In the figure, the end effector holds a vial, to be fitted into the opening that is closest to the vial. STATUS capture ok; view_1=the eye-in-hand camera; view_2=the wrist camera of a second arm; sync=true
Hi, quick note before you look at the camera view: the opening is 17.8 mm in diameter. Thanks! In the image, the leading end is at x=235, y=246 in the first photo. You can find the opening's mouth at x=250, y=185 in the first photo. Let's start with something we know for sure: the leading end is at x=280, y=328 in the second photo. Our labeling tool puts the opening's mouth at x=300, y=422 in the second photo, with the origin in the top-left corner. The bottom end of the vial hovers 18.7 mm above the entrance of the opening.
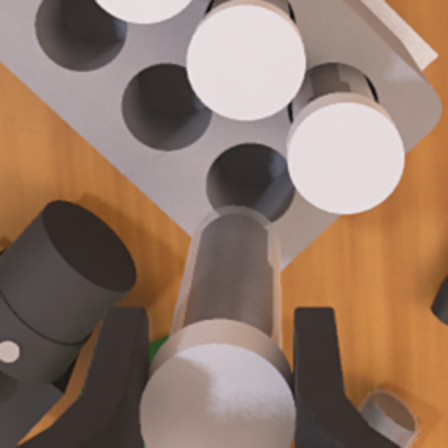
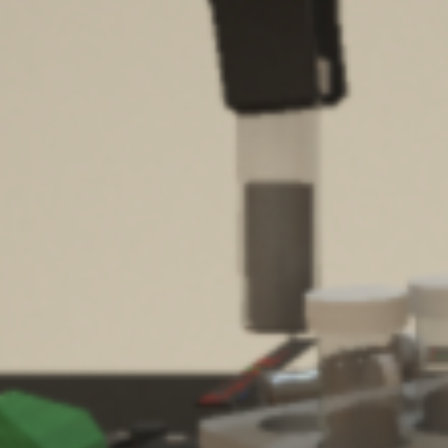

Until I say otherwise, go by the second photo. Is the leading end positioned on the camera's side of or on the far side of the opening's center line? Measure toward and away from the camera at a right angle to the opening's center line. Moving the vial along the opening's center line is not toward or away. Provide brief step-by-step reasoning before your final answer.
The second photo: leading end at x=280, y=328, opening at x=300, y=422
The first photo: leading end at x=235, y=246, opening at x=250, y=185
Let g be the gap along the axis, d the offset away from the second photo's camera, and s the offset to the right in the second photo
s ≈ -3.0 mm
In the second photo it looks 18.9 mm out along the axis: 0.97 g + 0.24 d = 18.9
In the first photo it looks -2.2 mm across the axis (right is positive): -0.95 d - 0.3 s = -2.2
Solving: g = 18.7 mm, d = 3.3 mm
Answer: far side
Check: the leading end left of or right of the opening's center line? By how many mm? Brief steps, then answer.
Leading end at x=280, y=328, opening at x=300, y=422
Gap along the axis ≈ 18.7 mm
Pushed straight in, it lands at x=285, y=419
Its miss has a component of 14.6 px left
Scale that way ≈ 4.93 px/mm
Offset = 14.6 / 4.93 = 3.0 mm
Answer: left, 3.0 mm
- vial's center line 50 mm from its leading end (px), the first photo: x=217, y=414
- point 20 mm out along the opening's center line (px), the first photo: x=248, y=229
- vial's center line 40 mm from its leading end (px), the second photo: x=277, y=119
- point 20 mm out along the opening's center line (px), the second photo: x=294, y=324
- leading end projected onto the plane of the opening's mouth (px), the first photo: x=238, y=203
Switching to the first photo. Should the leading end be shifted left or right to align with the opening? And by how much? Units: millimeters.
right, 2.2 mm
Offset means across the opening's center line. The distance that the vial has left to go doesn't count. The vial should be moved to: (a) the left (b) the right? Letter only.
b
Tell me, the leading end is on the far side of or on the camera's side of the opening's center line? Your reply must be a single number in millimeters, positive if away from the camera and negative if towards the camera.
+3.8
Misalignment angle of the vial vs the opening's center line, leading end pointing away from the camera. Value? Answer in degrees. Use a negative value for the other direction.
+3
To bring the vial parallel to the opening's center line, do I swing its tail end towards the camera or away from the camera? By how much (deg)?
away, 3°
